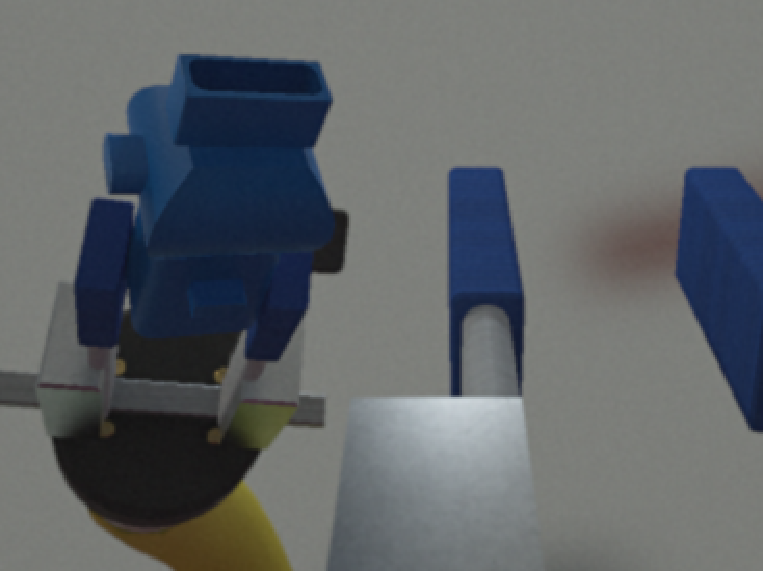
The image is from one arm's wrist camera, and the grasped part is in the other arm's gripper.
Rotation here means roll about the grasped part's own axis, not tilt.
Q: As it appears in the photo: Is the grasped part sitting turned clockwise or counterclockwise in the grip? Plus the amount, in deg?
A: counterclockwise, 14.6 degrees

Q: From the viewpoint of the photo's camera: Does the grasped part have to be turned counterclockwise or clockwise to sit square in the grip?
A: clockwise

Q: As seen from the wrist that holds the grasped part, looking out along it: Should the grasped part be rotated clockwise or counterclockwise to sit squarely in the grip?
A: counterclockwise
